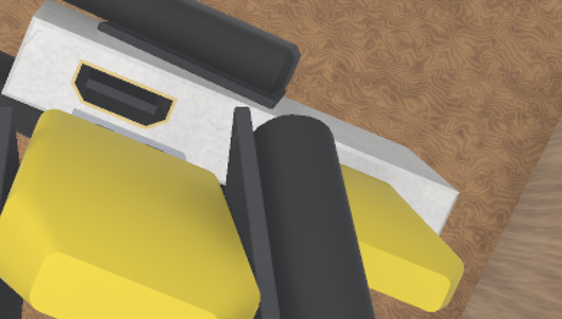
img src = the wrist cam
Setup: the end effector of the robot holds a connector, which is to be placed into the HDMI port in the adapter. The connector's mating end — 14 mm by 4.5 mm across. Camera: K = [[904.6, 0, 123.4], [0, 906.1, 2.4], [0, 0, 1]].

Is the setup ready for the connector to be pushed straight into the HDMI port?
Yes. It's lined up and straight, so push it straight in.
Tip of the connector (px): (122, 147)
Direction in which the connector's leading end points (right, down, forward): [-0.01, -0.10, 1.00]
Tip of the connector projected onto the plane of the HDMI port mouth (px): (122, 96)
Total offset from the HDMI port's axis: 0.3 mm
